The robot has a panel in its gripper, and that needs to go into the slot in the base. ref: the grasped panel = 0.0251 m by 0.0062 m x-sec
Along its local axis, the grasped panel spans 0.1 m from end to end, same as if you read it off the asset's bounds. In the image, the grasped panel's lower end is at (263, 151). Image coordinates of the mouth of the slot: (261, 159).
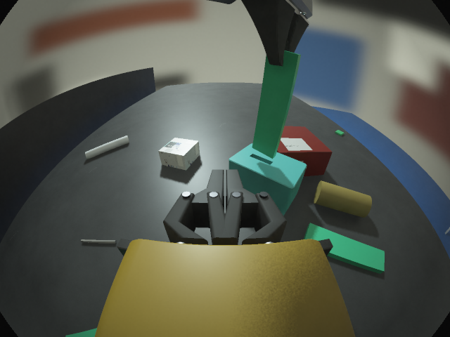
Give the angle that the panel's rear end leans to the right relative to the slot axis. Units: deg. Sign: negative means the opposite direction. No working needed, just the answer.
4.4
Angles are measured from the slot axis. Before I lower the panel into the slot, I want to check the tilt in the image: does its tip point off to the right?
No
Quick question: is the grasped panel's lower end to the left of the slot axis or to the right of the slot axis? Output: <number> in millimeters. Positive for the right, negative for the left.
1.5
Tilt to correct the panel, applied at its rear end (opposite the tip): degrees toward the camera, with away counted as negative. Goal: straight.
-8.8°
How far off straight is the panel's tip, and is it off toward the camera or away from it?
8.8°, away from the camera
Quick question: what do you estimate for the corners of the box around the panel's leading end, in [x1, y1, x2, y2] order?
[251, 145, 275, 159]
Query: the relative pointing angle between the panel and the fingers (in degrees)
9.9 degrees
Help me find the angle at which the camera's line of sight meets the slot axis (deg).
57.6 degrees
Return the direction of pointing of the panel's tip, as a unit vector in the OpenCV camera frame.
[-0.03, 0.69, 0.72]
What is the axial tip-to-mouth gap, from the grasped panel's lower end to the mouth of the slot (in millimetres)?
9.4 mm
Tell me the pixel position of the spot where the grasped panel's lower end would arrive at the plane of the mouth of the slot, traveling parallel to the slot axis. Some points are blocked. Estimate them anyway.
(262, 159)
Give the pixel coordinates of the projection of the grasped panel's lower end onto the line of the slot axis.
(262, 151)
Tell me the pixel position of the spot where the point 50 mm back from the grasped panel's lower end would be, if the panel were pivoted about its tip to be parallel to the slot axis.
(269, 104)
